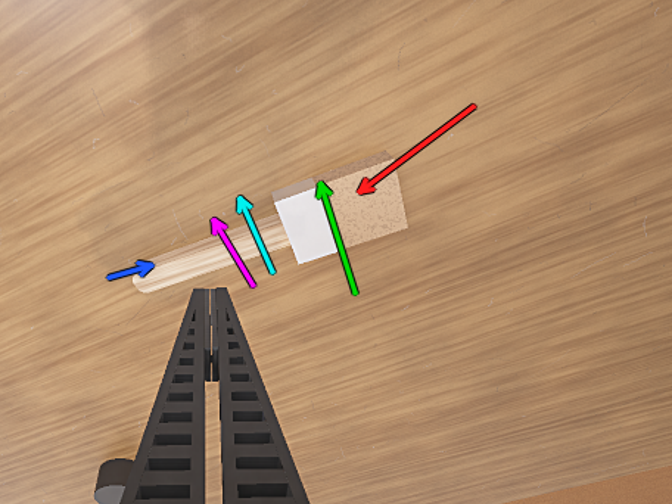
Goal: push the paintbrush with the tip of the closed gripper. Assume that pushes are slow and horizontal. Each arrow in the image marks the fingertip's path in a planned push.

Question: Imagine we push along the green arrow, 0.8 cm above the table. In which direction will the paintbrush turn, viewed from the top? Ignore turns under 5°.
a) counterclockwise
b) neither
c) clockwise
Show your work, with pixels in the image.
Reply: The push goes from [355, 293] to [320, 183].
In the image, it goes mostly up.
The center of mass is at [287, 228].
The push's line passes right of the center of mass.
Pushing up, right of the center of mass, turns it counterclockwise.
Answer: a
